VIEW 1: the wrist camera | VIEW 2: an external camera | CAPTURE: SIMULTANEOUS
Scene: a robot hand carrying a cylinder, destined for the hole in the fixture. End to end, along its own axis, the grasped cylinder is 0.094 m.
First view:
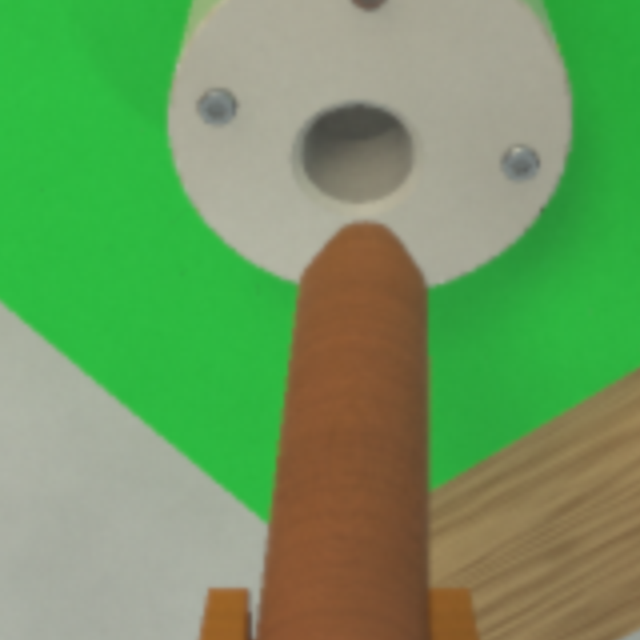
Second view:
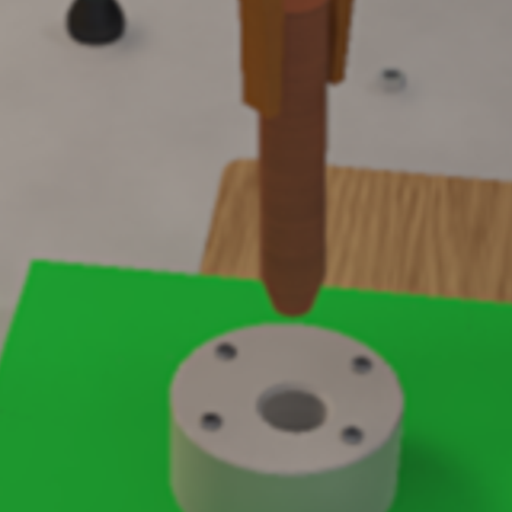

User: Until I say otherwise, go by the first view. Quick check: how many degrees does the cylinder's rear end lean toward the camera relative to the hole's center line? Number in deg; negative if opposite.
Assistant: +1
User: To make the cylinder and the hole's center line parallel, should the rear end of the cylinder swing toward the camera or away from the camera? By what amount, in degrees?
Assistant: 1 deg away
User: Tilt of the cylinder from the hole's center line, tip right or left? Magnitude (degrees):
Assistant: 3 deg right
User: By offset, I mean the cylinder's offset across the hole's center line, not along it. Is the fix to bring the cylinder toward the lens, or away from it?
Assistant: Away from the lens, 3.4 mm.
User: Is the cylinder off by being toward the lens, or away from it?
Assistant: Toward the lens, 3.4 mm.
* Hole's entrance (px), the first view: [358, 159]
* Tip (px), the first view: [365, 254]
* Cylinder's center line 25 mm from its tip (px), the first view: [359, 360]
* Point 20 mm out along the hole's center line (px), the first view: [359, 225]
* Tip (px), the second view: [292, 304]
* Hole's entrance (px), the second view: [295, 407]
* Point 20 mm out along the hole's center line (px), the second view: [298, 350]
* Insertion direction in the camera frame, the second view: [-0.02, 0.73, 0.68]
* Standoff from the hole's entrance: 33.2 mm
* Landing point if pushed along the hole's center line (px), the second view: [288, 400]
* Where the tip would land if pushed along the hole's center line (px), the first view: [362, 141]
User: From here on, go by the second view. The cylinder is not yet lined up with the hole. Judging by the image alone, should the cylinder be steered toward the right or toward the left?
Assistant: Toward the right
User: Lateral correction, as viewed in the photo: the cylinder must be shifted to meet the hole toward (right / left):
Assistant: Right
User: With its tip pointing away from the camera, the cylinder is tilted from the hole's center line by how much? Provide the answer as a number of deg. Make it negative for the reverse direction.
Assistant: +1
